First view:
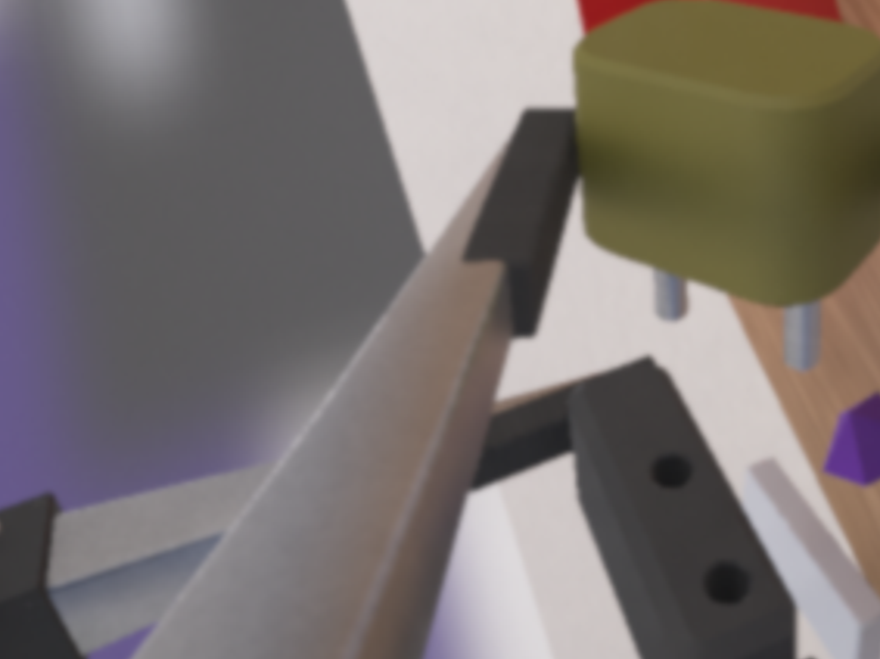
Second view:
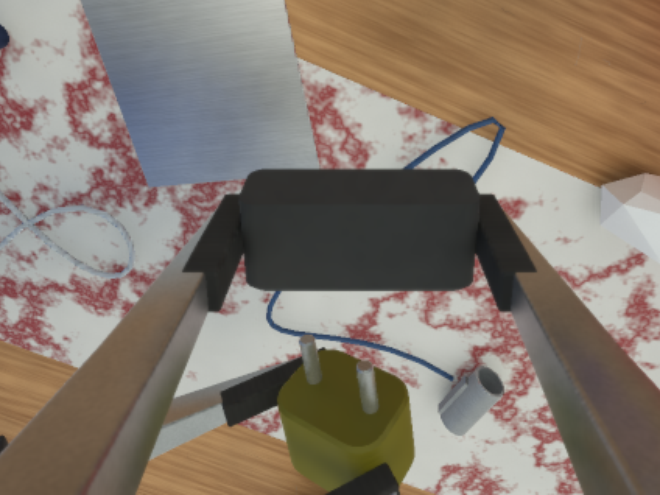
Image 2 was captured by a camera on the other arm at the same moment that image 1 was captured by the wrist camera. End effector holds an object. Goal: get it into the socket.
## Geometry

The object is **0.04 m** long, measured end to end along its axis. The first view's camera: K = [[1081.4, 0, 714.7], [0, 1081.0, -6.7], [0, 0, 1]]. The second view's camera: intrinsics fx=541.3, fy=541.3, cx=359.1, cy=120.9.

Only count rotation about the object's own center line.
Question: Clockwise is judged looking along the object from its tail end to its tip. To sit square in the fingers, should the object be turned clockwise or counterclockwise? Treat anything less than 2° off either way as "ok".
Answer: counterclockwise
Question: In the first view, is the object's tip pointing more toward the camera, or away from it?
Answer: away
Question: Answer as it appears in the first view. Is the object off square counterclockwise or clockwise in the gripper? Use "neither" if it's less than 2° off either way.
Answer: clockwise
